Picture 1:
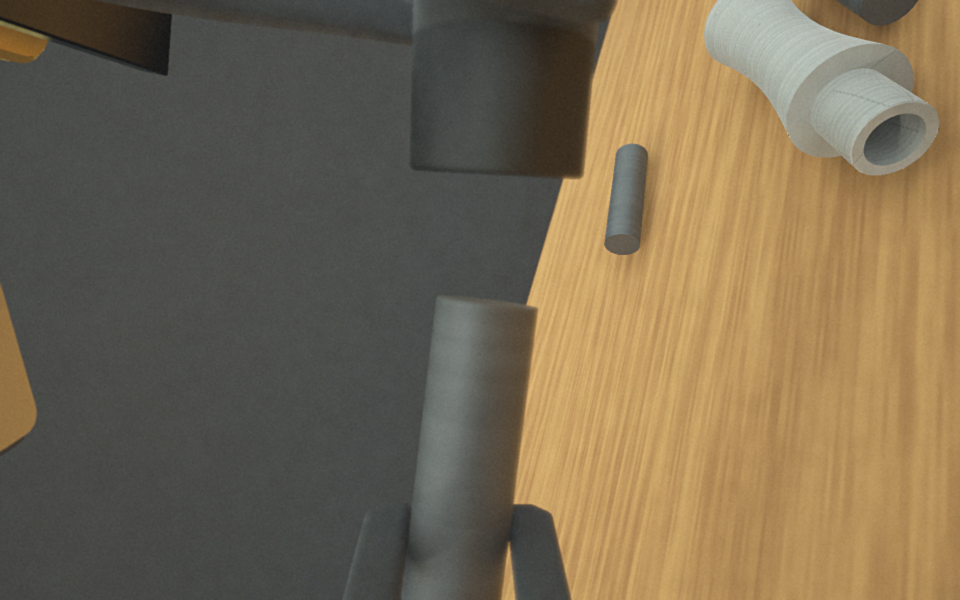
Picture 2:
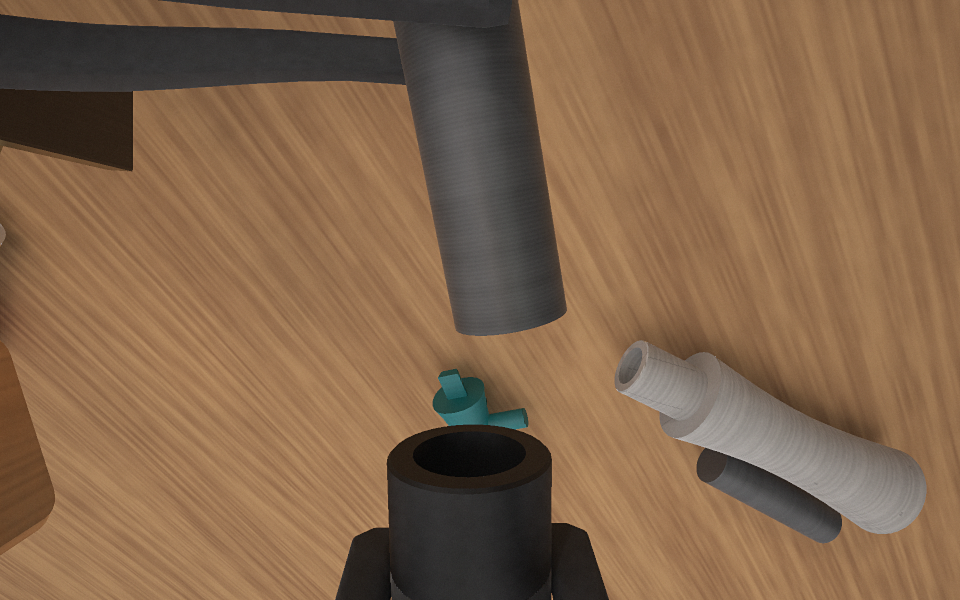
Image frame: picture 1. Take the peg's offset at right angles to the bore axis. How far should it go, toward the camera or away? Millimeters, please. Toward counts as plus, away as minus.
+5 mm

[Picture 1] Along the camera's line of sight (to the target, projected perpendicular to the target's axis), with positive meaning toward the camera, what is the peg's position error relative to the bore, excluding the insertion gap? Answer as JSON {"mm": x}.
{"mm": -5}

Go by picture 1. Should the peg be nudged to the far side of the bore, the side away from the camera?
No

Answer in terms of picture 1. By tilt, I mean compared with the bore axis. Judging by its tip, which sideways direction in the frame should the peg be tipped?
Left

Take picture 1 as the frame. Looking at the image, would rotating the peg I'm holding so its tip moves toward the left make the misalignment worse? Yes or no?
No

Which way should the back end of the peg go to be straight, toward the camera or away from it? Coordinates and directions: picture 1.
Away from the camera, by 10.3°.

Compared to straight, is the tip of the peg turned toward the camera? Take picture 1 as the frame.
No

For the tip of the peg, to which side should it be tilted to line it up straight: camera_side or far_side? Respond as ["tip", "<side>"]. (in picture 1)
["tip", "camera_side"]
